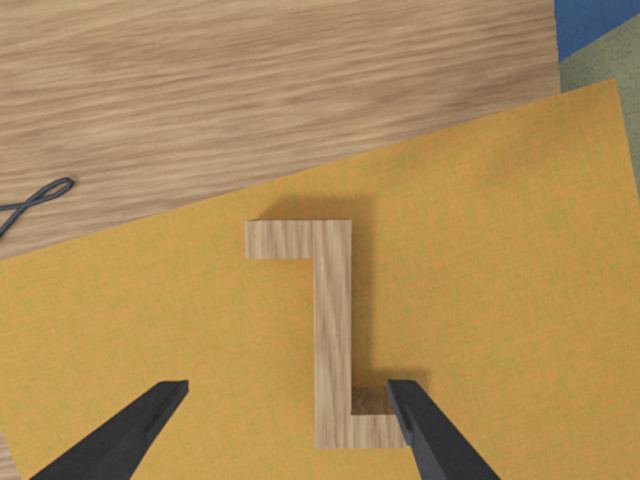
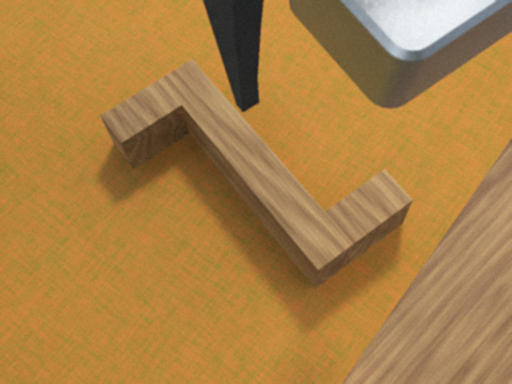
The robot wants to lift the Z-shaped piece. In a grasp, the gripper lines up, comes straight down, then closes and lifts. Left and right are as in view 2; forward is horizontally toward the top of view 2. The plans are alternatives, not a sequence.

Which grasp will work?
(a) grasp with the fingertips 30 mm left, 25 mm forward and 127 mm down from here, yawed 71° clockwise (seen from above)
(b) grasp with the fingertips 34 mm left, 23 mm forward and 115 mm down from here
(b)

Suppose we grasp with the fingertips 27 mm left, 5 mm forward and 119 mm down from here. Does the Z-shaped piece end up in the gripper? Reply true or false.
true

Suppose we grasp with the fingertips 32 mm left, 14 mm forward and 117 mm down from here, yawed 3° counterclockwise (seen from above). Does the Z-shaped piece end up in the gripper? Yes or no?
Yes

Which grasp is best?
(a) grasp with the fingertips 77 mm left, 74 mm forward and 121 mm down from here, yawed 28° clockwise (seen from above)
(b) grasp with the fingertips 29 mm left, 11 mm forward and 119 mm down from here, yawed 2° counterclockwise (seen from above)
(b)

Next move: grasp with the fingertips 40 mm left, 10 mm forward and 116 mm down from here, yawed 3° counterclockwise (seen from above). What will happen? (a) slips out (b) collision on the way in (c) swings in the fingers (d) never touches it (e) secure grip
e

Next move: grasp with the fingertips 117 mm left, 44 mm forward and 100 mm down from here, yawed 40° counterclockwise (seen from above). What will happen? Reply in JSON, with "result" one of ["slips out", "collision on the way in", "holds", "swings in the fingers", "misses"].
{"result": "misses"}

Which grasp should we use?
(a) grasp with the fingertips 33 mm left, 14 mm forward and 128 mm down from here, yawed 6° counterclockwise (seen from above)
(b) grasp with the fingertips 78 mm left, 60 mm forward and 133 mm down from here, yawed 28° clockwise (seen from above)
(a)
